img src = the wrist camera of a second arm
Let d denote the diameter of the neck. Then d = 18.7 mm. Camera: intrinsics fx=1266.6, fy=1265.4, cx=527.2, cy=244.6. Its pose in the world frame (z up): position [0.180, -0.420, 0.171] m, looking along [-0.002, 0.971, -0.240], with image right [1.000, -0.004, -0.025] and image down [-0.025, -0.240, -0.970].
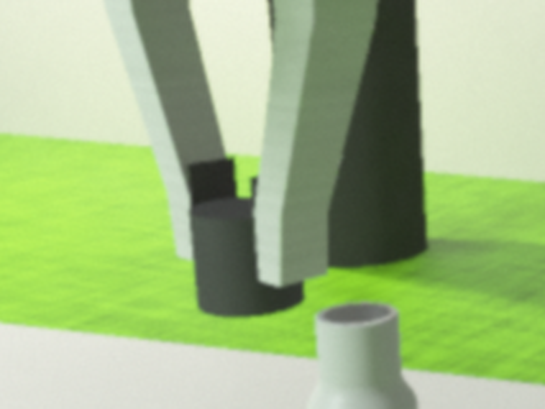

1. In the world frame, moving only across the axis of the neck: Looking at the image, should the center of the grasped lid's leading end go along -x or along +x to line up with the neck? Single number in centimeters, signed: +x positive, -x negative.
2.5
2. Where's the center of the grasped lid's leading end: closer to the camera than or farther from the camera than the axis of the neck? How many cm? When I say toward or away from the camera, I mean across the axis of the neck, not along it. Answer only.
1.0 cm farther
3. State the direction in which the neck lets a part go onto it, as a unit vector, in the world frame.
[0.00, 0.00, -1.00]
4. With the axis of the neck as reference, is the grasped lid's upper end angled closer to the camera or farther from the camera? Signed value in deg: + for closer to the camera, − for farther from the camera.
0
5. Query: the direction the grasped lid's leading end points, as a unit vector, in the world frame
[0.00, 0.00, -1.00]
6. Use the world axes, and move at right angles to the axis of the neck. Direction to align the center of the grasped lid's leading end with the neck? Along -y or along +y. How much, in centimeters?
0.6 cm -y
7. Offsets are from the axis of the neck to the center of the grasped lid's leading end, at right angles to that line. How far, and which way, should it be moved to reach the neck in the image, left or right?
23 mm right
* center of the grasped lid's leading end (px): (251, 302)
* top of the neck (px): (357, 313)
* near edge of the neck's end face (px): (359, 325)
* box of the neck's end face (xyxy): [315, 301, 398, 325]
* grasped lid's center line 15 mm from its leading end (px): (246, 239)
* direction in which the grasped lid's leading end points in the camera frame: [0.03, 0.97, 0.24]
